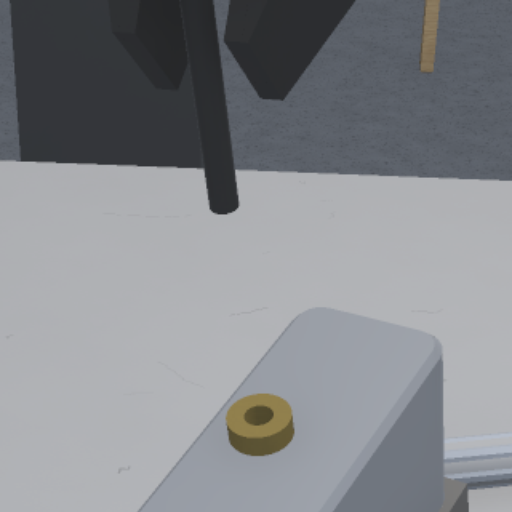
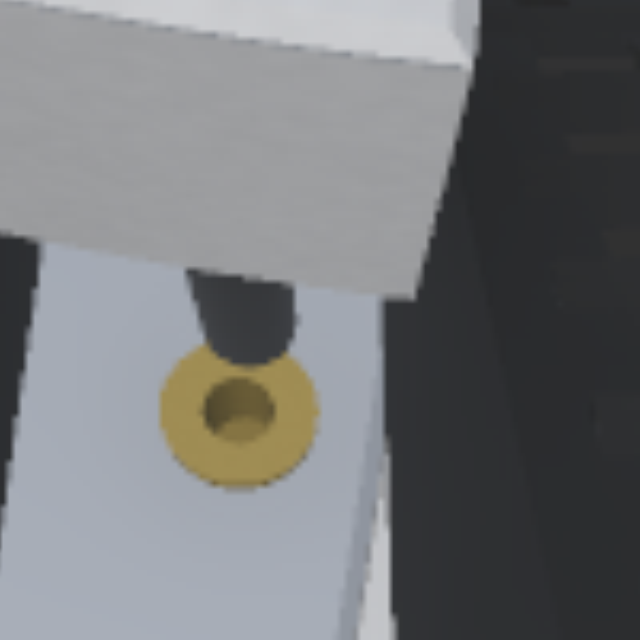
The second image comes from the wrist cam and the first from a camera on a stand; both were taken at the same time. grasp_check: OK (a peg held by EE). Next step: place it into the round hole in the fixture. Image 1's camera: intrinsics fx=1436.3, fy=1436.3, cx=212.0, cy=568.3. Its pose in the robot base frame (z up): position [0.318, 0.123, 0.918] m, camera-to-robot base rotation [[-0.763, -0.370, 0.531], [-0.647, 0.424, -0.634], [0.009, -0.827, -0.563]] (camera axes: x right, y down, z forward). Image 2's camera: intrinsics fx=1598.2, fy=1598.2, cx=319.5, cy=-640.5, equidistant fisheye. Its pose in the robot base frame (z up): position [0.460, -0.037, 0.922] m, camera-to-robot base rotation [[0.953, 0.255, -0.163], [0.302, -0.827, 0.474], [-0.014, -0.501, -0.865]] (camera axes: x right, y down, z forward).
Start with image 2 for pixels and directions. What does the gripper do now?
Shift the peg 1.4 mm to the left and 0.9 mm toward the top of the picture. Then push it straight in.
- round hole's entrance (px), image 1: (258, 415)
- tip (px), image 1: (224, 205)
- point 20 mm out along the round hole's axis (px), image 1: (246, 326)
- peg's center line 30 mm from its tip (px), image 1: (200, 27)
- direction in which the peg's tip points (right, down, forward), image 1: [0.12, 0.65, 0.75]
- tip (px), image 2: (249, 323)
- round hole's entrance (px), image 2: (238, 410)
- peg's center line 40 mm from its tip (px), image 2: (203, 32)
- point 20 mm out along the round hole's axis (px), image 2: (232, 372)
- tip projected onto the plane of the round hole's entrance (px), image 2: (257, 421)
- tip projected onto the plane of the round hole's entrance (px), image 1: (253, 411)
